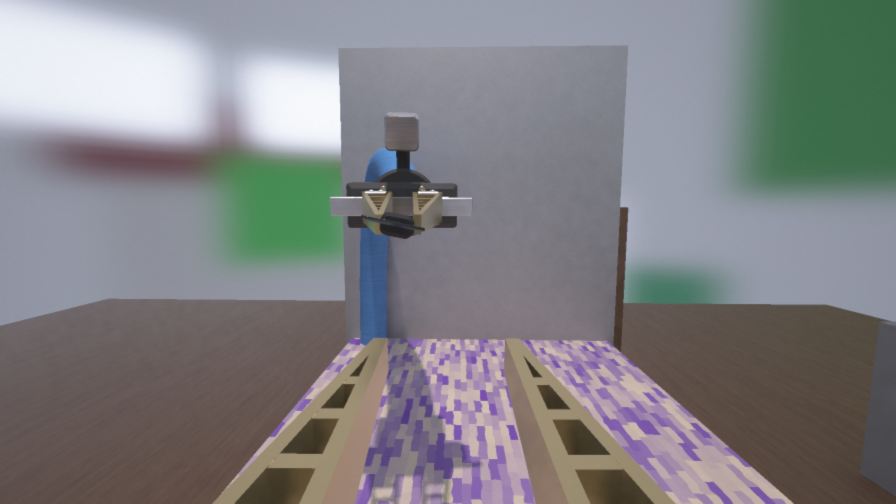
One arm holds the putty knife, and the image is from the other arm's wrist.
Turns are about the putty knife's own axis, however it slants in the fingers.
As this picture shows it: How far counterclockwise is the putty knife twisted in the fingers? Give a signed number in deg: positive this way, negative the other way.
-12

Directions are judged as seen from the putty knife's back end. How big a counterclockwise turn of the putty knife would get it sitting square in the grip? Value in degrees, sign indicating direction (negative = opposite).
-12

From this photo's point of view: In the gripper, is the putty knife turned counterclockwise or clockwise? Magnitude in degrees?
12 degrees clockwise

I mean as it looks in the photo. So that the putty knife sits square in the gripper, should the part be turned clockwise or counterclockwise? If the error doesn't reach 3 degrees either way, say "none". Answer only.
counterclockwise
